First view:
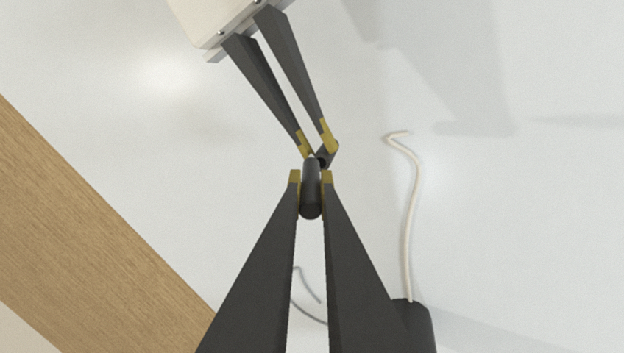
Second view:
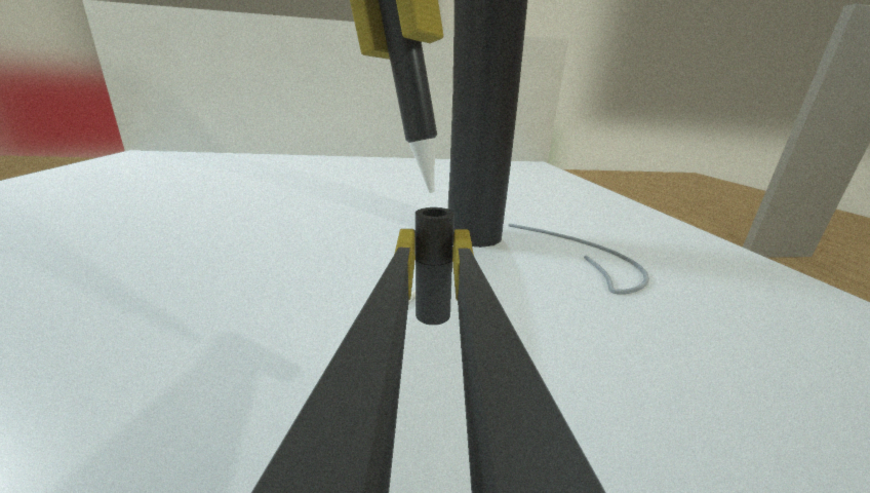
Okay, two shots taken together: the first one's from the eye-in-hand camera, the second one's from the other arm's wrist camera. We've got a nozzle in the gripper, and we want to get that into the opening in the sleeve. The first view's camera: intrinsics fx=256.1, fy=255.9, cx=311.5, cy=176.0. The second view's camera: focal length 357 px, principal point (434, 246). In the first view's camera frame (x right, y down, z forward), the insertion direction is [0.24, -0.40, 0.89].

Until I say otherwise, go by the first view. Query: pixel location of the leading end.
(311, 154)
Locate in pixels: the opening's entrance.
(320, 162)
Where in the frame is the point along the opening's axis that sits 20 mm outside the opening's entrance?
(314, 172)
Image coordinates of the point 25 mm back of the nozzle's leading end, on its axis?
(311, 168)
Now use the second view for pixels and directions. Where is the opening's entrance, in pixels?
(434, 212)
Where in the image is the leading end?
(431, 192)
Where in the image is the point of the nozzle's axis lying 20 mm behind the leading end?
(420, 132)
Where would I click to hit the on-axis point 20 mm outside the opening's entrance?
(435, 159)
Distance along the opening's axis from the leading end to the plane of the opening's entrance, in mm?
11 mm
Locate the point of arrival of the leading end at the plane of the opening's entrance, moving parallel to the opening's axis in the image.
(431, 221)
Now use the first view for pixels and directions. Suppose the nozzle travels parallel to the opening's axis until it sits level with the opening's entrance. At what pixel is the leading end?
(314, 150)
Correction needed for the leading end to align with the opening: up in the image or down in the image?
down
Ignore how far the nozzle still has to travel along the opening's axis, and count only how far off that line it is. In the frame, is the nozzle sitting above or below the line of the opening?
Above
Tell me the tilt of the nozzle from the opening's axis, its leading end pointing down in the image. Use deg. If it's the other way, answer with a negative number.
-0.9
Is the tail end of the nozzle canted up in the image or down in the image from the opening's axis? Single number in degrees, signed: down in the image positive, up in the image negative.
+0.9
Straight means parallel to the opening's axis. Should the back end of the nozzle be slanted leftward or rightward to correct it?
It should be slanted leftward.
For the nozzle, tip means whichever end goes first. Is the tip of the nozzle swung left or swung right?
It's swung left.
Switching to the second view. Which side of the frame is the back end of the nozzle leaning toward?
Left
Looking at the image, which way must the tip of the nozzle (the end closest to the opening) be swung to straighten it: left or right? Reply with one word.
left
